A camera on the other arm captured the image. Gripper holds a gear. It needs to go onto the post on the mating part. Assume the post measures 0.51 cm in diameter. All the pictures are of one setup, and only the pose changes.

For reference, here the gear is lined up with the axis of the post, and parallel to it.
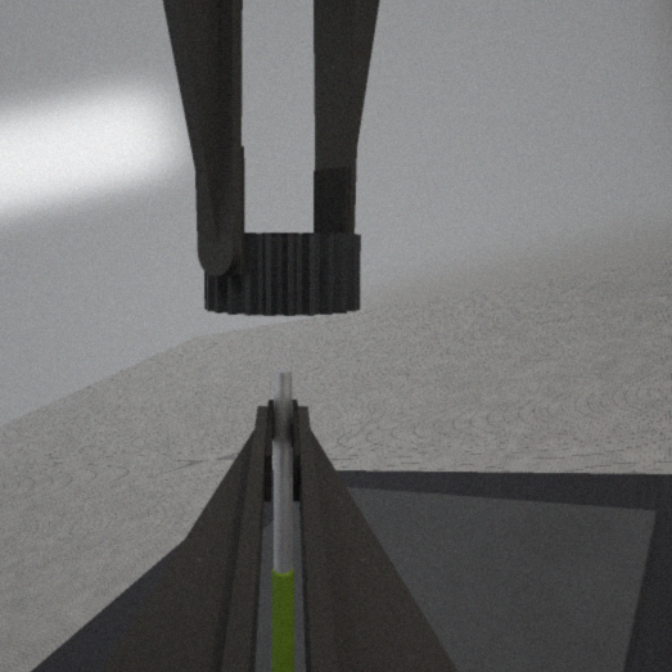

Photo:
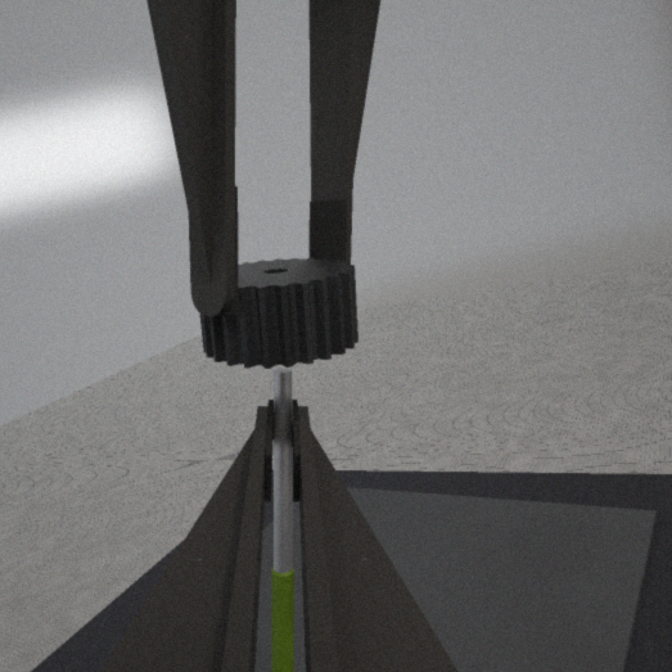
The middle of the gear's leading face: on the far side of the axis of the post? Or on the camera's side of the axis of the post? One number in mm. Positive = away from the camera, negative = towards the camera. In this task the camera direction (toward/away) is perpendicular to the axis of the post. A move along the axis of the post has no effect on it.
0
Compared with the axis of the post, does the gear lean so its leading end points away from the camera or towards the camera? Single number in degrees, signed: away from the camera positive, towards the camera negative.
8
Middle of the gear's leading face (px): (281, 342)
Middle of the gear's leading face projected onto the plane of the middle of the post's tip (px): (281, 370)

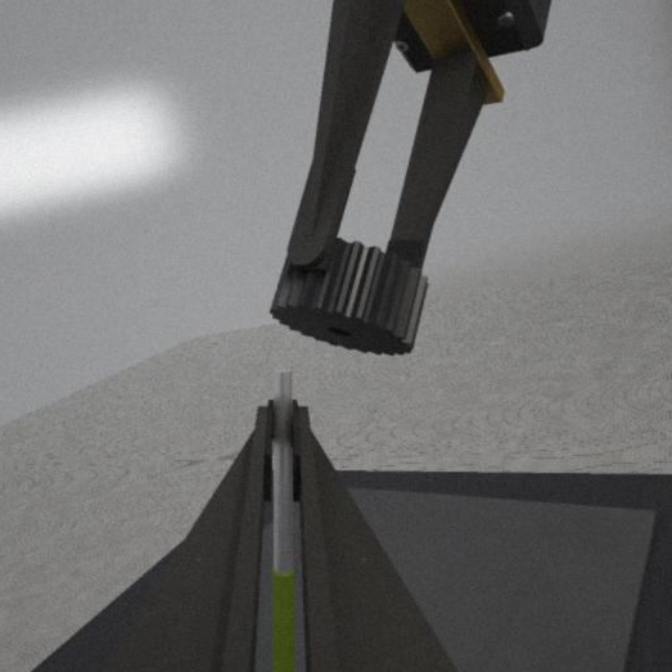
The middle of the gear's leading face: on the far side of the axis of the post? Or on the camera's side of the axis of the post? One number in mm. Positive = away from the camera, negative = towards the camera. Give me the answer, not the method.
8
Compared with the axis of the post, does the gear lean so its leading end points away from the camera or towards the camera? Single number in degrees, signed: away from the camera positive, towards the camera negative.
-21
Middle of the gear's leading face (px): (339, 331)
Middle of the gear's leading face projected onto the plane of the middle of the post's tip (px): (339, 365)

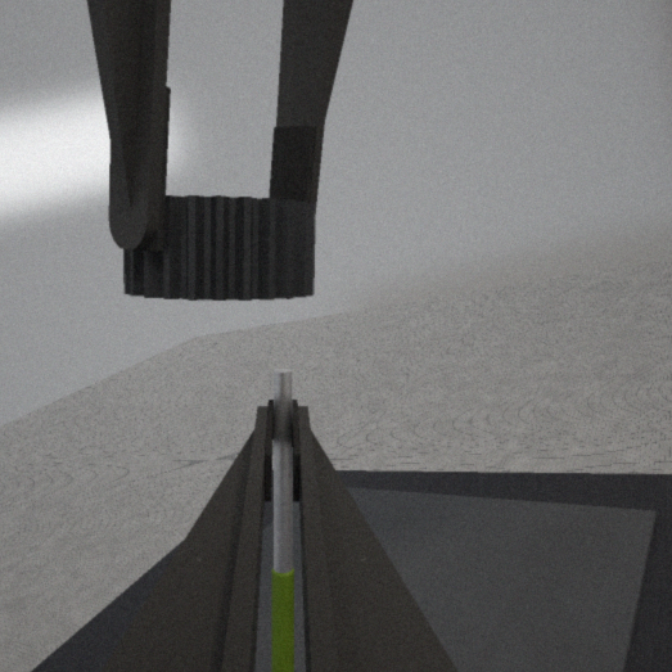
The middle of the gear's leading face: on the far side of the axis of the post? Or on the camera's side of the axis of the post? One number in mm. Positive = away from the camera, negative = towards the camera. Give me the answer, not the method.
-27
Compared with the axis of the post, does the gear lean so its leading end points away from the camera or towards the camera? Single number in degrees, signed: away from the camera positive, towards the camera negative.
0
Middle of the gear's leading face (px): (220, 292)
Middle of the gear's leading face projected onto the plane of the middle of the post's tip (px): (221, 394)

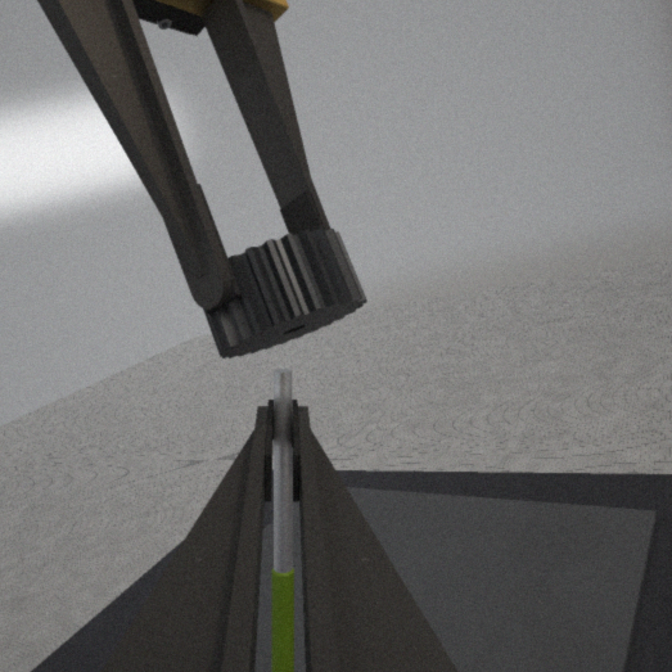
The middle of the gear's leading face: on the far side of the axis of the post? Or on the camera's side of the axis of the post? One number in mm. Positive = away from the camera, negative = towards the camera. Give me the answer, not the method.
-2
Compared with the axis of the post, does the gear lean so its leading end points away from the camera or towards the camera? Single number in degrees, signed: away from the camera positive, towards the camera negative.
-16
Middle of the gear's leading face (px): (294, 329)
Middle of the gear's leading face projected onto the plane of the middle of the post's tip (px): (294, 372)

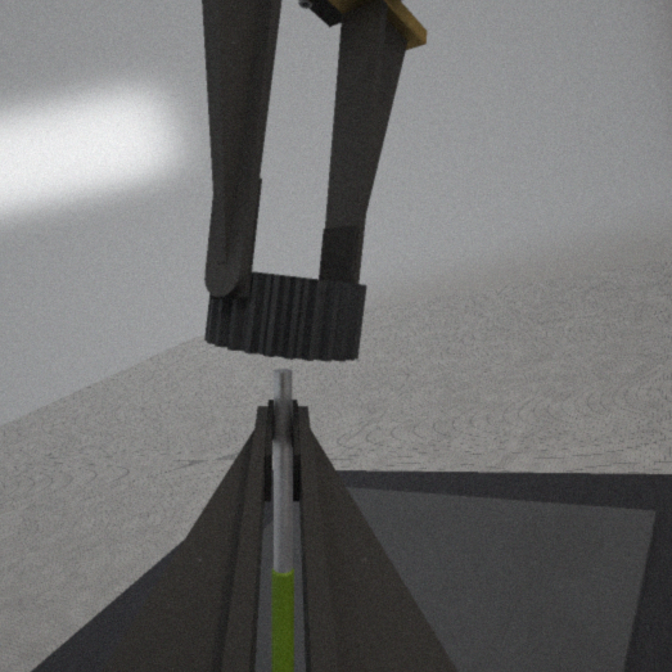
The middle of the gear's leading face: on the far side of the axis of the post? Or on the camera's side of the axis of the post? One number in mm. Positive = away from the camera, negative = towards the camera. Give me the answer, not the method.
0
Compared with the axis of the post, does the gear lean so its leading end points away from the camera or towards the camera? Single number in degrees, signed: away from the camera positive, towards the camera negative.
-2
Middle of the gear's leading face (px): (281, 347)
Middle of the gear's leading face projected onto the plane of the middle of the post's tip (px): (281, 370)

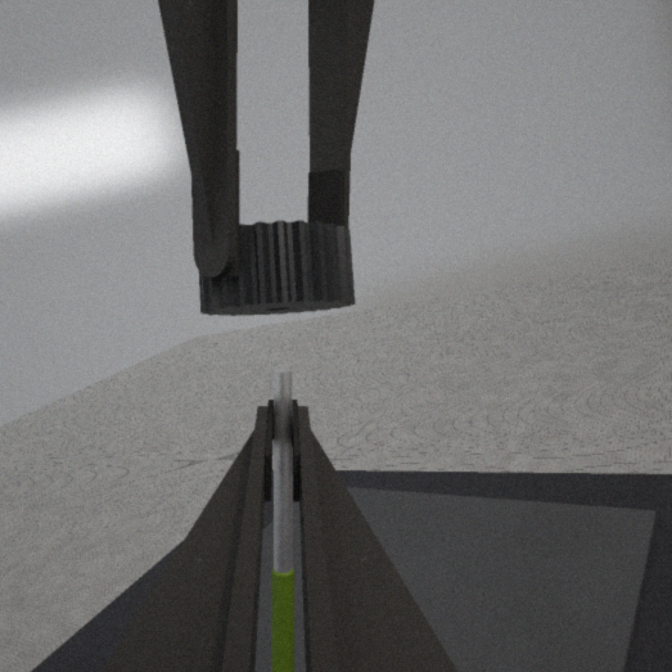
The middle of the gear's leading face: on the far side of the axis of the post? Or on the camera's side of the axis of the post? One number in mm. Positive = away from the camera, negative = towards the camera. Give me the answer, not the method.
1
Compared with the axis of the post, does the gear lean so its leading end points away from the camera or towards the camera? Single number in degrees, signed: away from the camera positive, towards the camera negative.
-10
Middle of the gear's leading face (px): (278, 309)
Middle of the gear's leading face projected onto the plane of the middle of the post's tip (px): (278, 370)

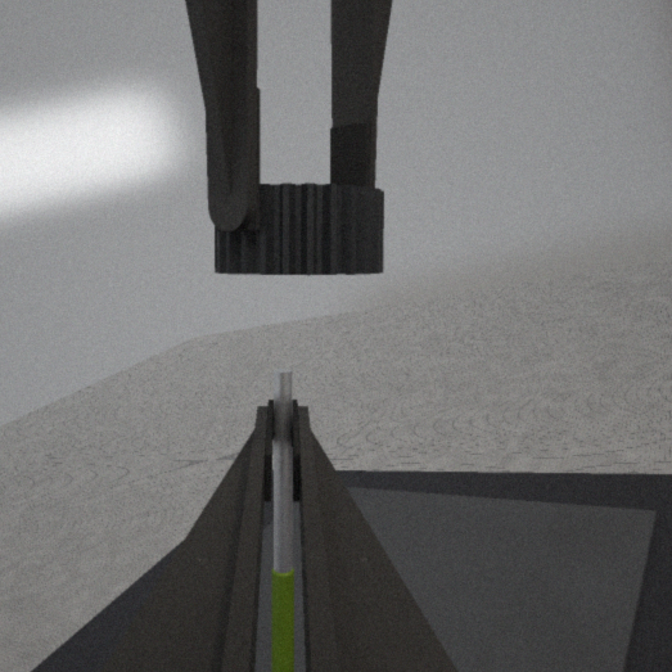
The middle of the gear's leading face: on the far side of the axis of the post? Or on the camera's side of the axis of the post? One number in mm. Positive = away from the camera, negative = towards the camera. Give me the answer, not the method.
-11
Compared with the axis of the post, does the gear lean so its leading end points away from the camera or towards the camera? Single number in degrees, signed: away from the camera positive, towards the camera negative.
0
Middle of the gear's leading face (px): (298, 272)
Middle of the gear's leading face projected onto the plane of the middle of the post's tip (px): (298, 379)
